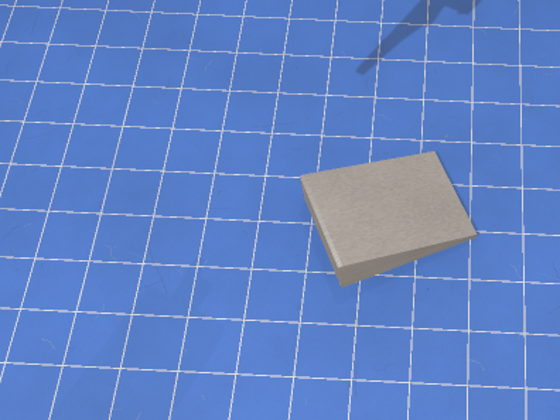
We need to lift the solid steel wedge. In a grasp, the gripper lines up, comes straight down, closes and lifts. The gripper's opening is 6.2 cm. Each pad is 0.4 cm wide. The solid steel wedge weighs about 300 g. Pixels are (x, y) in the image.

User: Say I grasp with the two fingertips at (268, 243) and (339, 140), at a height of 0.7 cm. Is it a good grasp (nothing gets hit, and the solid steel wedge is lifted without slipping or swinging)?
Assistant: No.
